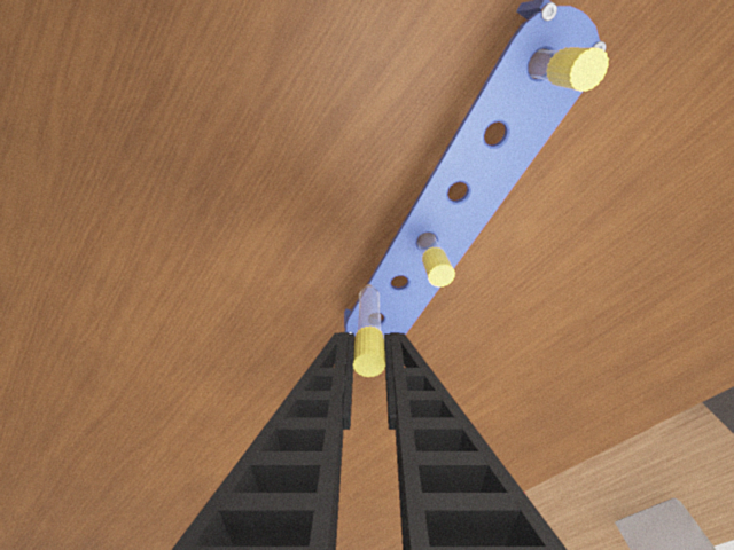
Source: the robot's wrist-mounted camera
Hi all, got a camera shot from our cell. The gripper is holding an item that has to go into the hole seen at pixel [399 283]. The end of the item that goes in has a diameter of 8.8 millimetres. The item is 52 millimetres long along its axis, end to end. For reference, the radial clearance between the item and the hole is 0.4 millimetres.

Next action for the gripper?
Swing the item's tail end 3° right and 5° away from the camera, pivoting on its tip. Move the item 1.49 cm right and 1.12 cm away from the camera. Then push it straight in.
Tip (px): (369, 285)
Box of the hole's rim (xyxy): [390, 276, 408, 291]
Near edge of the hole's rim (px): (398, 276)
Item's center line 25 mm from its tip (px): (369, 317)
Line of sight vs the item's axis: 32°
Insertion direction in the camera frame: [-0.07, -0.57, 0.82]
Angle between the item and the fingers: 0°
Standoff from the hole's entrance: 1.22 cm
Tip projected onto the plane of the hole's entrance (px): (367, 271)
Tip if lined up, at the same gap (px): (403, 298)
